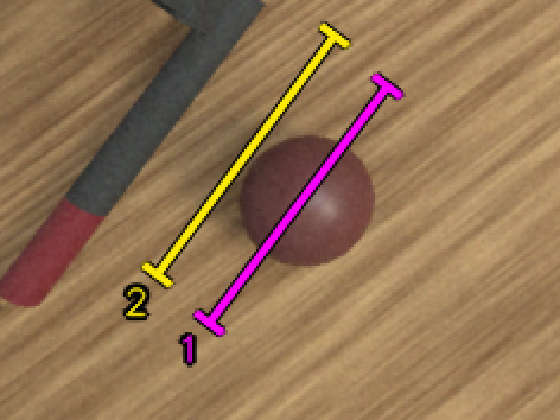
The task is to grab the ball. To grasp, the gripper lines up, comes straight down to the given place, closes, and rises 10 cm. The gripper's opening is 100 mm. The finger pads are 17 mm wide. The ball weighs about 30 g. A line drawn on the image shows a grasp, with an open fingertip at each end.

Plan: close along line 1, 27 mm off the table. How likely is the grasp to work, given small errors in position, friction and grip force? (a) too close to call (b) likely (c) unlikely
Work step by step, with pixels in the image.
Open fingertips: (209, 323) and (387, 86)
Way in: clear.
The fingers overlap it by 19 mm from their tips.
Width at the pads: 44 mm
Once gripped, the pads press on it about 10° from head-on.
Weight: about 30 g
Center of mass: (308, 200), 1 mm horizontally from the middle of where it's gripped
The pads can hold that.
Answer: b
